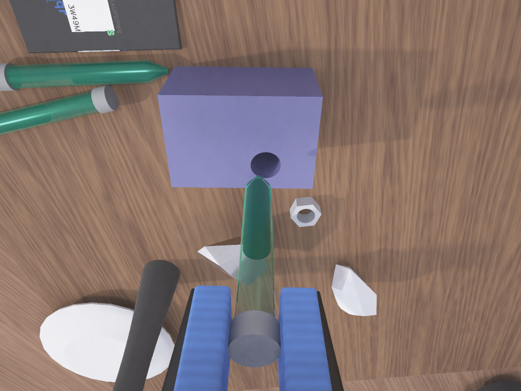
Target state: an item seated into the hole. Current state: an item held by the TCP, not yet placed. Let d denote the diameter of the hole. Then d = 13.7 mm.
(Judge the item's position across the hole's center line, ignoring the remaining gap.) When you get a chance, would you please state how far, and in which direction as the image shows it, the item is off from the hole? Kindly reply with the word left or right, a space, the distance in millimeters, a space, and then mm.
left 3 mm
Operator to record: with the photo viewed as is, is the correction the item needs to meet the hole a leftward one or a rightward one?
Rightward
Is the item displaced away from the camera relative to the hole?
No
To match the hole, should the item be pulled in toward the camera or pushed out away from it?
Pushed out
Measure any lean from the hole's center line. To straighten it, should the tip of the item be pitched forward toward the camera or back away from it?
The tip should be pitched forward toward the camera.
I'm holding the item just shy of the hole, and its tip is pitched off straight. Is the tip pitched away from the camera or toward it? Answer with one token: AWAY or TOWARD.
AWAY
